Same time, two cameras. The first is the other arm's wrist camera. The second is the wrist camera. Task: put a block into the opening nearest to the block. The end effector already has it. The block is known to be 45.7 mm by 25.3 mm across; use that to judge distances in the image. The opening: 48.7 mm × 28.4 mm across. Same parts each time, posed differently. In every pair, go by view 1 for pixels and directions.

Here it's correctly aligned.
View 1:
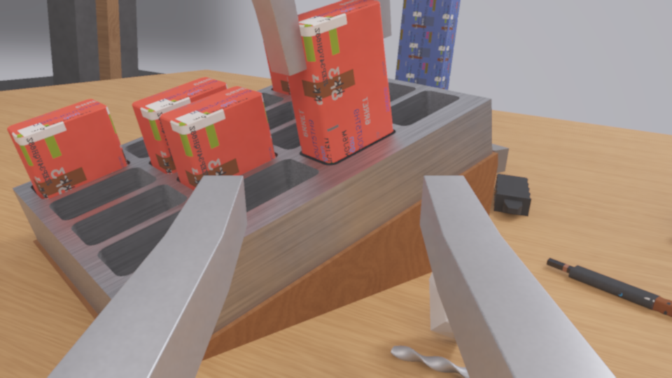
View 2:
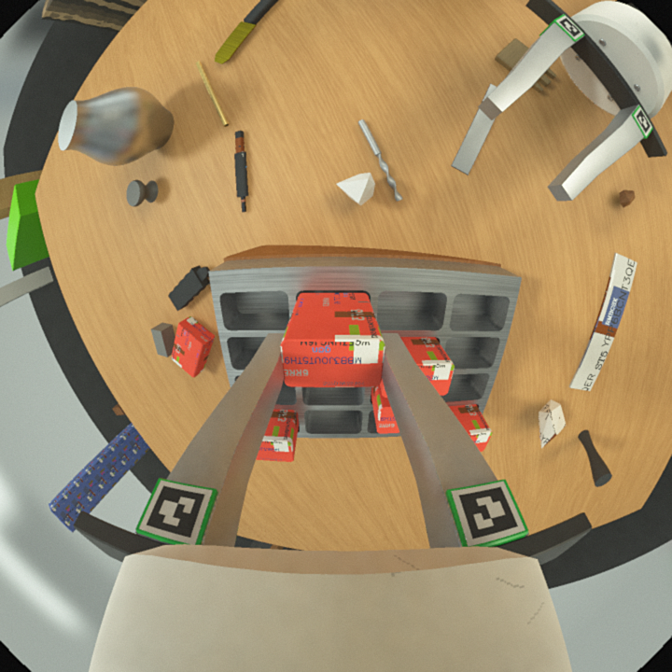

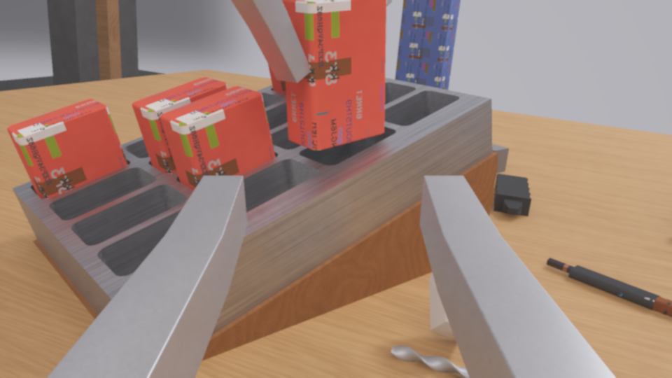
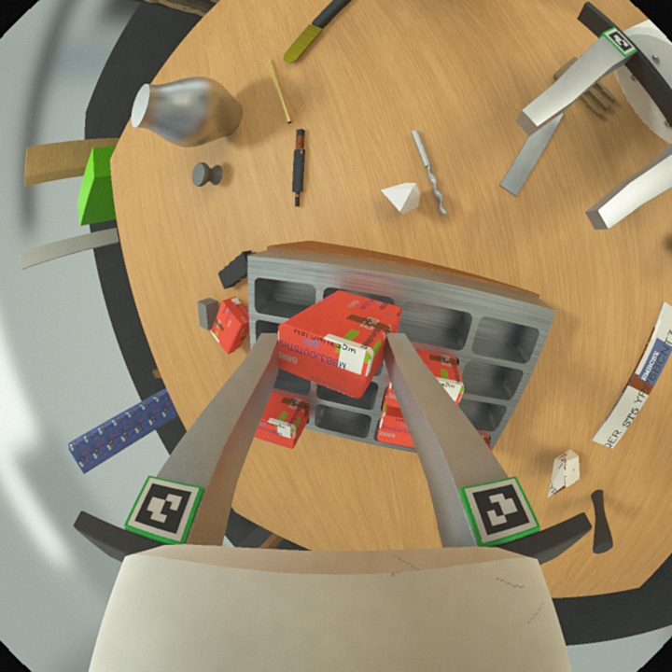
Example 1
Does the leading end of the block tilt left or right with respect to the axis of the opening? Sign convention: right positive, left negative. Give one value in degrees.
-7.5

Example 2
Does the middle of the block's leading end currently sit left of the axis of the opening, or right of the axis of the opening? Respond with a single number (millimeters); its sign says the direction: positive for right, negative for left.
-5.2

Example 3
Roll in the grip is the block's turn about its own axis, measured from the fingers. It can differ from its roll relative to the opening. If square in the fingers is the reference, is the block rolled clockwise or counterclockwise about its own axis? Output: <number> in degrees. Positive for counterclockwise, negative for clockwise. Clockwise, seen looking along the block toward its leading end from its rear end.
-8.3

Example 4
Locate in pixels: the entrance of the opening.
[348, 142]

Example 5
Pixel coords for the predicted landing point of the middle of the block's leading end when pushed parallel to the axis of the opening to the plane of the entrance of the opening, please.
[338, 147]

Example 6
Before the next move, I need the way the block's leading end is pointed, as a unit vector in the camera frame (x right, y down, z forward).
[0.02, 0.92, 0.39]

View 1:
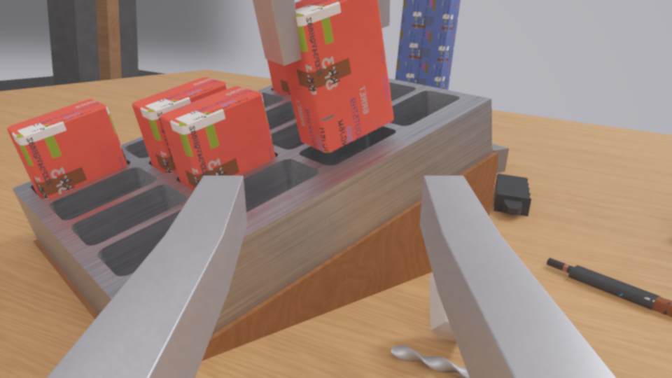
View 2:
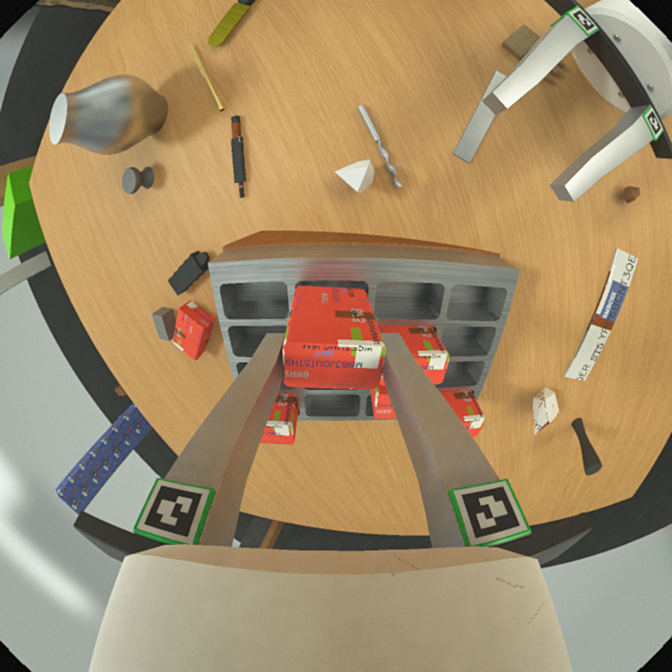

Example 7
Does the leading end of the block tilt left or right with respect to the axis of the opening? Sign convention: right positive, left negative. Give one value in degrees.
+1.7

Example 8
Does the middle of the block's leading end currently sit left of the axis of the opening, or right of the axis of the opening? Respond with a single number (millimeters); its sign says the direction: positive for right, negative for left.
+0.6

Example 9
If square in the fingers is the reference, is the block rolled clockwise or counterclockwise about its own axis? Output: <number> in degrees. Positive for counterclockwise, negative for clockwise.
-4.4

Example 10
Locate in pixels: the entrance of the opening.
[348, 142]

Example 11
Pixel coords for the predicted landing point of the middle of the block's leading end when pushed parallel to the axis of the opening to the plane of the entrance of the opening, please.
[349, 140]

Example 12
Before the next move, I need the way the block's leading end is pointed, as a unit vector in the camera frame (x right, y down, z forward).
[0.17, 0.85, 0.51]

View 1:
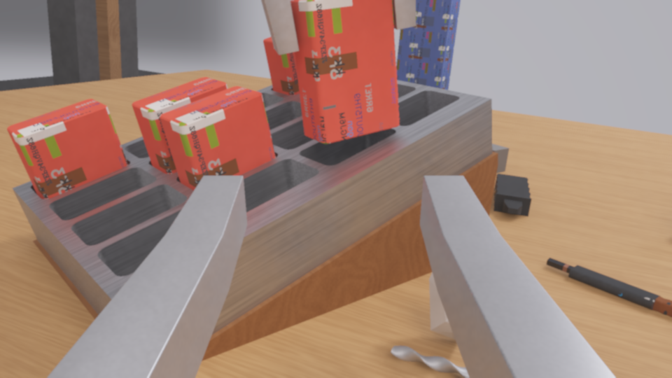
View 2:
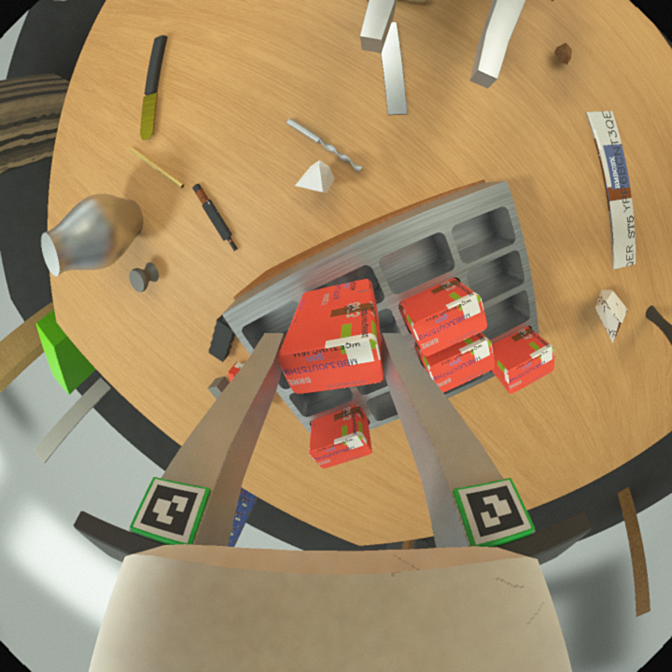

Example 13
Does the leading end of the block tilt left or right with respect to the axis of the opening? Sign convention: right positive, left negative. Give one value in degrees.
-2.9

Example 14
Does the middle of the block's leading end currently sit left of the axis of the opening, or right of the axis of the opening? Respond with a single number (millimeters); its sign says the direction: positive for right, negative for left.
+2.9

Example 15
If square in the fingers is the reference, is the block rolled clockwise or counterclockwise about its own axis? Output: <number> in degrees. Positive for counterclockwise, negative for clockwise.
+15.4

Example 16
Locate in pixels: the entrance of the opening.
[348, 142]

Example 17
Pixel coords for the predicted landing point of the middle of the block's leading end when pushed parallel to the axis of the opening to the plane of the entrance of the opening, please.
[353, 139]

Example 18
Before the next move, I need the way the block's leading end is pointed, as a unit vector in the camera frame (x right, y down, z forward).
[0.10, 0.93, 0.35]

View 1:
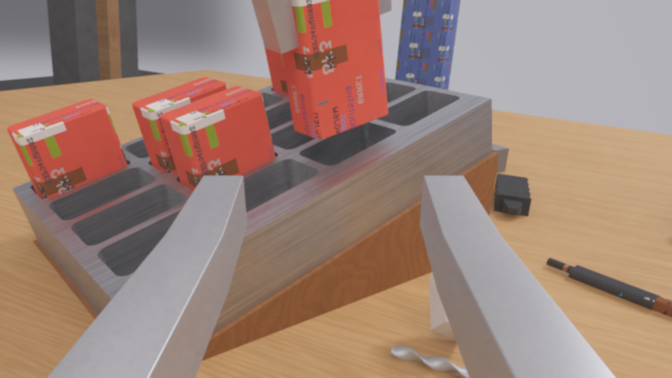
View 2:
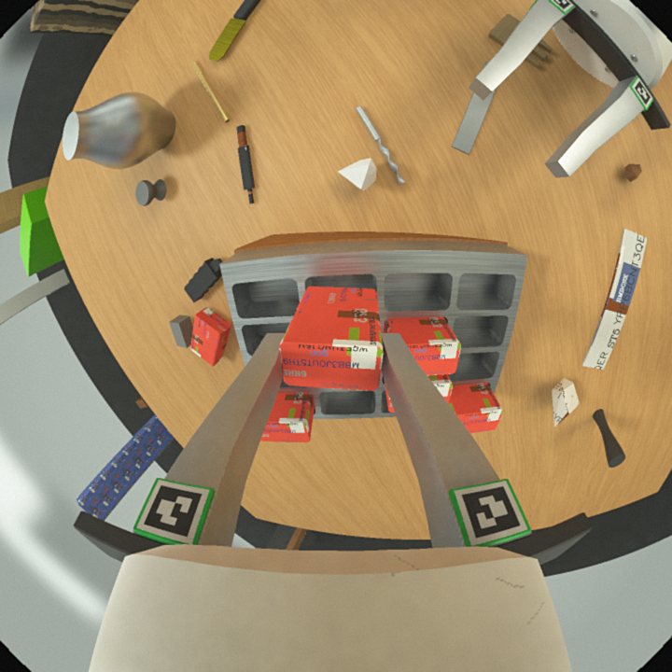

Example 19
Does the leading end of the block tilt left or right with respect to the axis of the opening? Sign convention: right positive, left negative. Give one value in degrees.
-1.4

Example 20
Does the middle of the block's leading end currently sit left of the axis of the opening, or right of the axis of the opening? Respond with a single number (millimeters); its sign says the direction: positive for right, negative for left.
-1.8

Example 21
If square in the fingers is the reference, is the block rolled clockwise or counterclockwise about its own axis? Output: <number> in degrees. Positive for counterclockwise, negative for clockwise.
-0.1

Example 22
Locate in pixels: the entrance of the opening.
[348, 142]

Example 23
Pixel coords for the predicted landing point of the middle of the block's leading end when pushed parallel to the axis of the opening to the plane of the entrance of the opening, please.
[344, 140]

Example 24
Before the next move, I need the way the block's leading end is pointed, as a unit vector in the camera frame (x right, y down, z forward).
[0.12, 0.89, 0.44]

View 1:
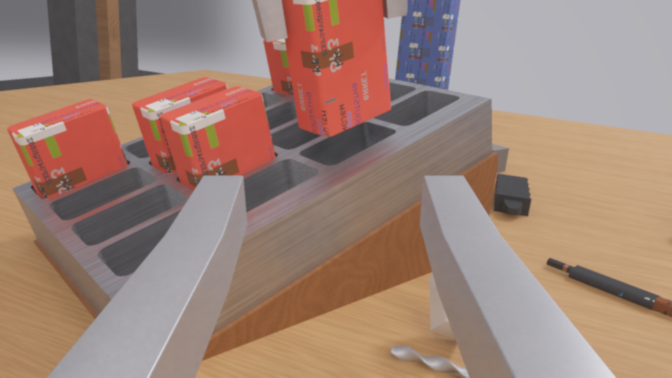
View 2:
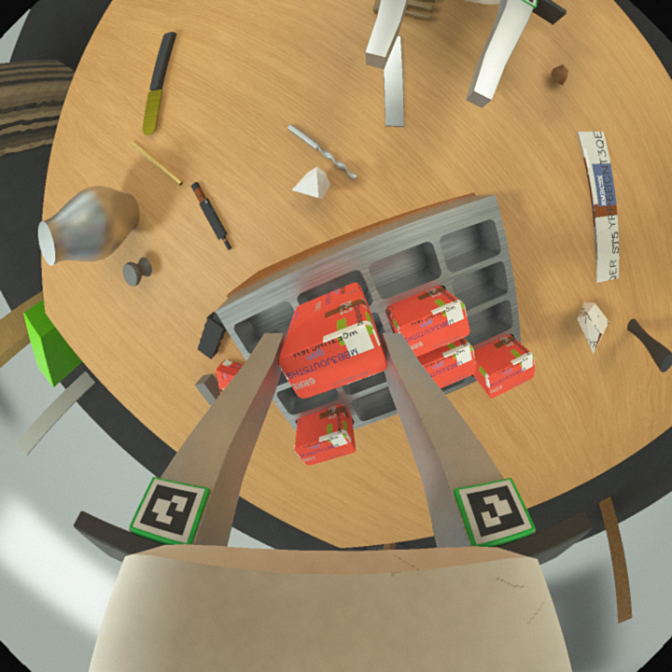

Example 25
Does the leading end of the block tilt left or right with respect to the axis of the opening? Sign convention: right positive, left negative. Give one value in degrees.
-1.4

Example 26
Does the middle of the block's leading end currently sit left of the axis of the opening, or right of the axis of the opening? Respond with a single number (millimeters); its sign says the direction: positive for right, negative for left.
+0.5

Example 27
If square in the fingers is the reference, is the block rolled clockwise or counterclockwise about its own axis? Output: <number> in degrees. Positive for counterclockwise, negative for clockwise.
+23.4

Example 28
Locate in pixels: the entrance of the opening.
[348, 142]

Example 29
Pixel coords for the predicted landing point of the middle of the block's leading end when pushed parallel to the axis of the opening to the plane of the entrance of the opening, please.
[348, 138]

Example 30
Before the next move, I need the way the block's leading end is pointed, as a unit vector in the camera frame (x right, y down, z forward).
[0.12, 0.88, 0.47]
